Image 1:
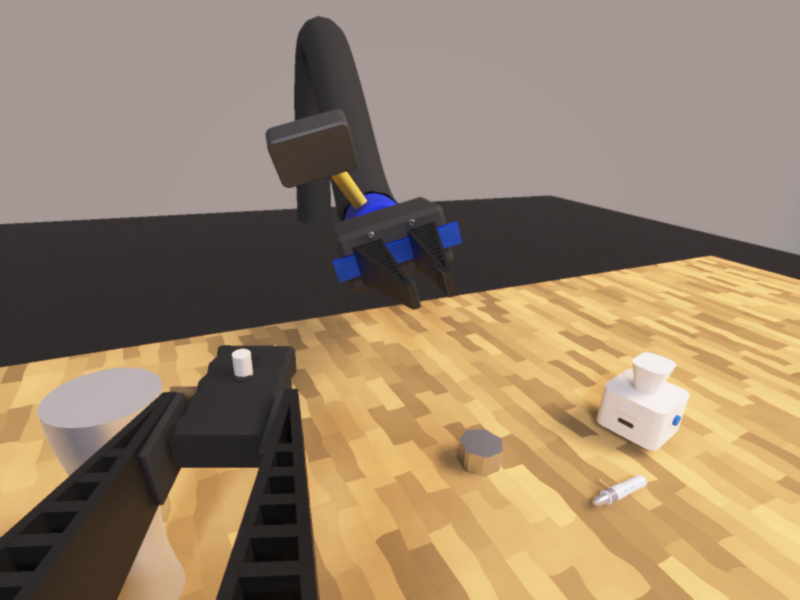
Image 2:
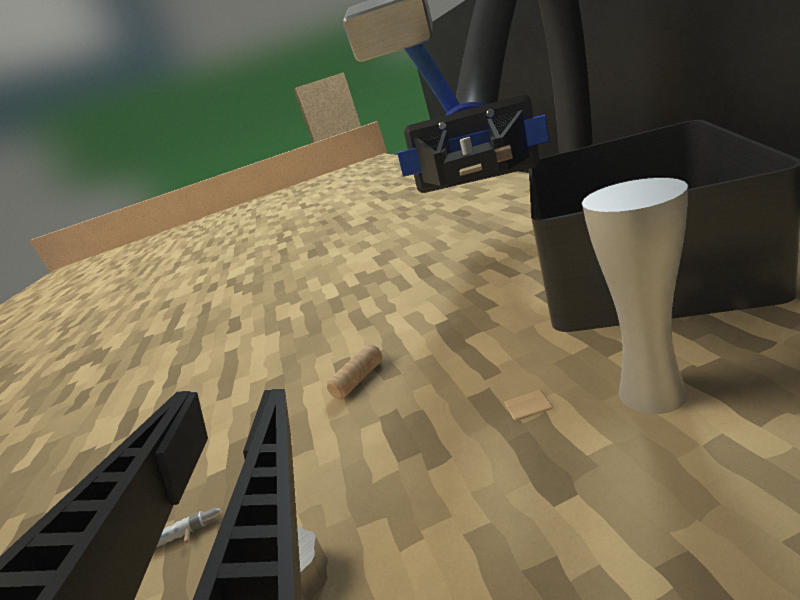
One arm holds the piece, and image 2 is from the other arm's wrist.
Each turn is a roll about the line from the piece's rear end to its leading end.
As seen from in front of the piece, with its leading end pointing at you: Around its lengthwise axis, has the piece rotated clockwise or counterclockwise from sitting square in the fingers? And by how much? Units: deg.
counterclockwise, 2.2 deg
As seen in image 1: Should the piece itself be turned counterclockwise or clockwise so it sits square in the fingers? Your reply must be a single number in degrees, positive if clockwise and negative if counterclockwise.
-2.2
